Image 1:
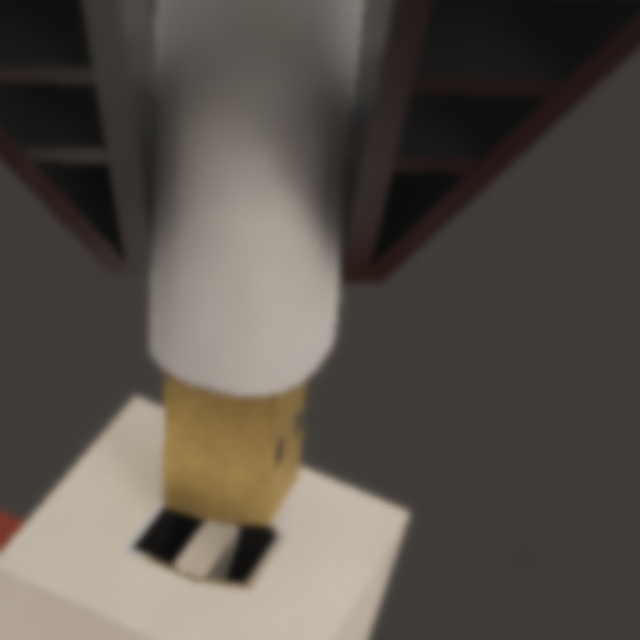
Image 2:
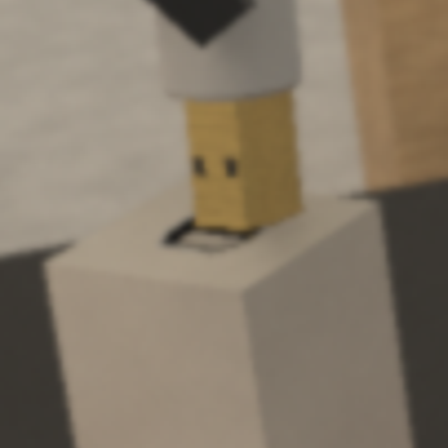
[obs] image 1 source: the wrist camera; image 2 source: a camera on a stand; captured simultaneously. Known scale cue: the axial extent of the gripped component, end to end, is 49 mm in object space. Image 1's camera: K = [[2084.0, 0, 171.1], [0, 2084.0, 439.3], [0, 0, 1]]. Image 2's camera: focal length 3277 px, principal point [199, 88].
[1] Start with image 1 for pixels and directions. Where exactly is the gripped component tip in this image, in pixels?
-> [233, 490]

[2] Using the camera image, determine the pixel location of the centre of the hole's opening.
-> [209, 537]

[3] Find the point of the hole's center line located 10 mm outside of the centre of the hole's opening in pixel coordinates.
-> [239, 421]

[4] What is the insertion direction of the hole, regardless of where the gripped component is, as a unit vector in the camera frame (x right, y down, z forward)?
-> [-0.18, 0.77, 0.61]

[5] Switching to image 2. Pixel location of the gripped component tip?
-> [244, 220]

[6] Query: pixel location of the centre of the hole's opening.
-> [212, 232]

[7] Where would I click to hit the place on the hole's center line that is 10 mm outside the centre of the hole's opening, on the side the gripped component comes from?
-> [196, 129]

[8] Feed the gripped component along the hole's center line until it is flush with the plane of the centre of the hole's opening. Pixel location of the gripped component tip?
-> [246, 236]

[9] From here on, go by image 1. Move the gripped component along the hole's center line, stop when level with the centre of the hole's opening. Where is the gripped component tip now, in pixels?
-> [229, 507]

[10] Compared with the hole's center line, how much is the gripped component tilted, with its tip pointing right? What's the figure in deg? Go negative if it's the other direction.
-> +9.1

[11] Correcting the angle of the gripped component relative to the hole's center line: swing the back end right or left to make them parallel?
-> right

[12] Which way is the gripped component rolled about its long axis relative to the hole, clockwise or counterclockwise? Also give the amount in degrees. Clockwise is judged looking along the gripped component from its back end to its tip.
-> counterclockwise, 1.4°

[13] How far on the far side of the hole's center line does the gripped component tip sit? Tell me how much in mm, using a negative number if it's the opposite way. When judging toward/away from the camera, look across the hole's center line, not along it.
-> +3.7
